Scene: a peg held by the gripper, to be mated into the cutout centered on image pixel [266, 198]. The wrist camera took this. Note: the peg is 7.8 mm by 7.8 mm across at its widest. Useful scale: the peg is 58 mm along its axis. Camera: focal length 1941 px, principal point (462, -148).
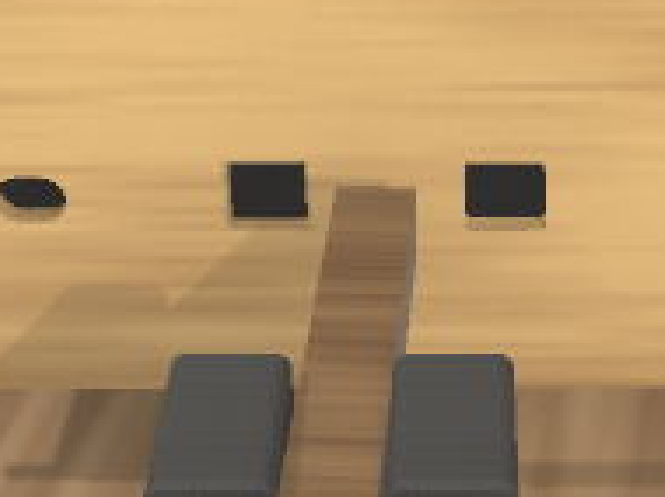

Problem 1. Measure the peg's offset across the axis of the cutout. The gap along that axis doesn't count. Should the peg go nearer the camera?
No

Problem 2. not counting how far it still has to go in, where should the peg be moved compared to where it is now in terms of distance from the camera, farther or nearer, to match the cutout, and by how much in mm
farther, 4.3 mm

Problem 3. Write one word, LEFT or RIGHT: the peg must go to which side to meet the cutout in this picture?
LEFT

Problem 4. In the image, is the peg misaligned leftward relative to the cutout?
No

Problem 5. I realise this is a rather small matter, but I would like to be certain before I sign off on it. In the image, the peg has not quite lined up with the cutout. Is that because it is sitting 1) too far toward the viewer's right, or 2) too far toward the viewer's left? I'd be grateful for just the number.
1
